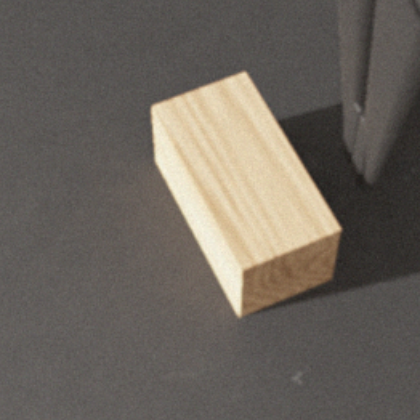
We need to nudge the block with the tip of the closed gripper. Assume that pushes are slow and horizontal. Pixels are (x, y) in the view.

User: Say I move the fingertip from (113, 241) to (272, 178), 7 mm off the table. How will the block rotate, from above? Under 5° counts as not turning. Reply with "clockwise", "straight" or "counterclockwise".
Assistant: clockwise
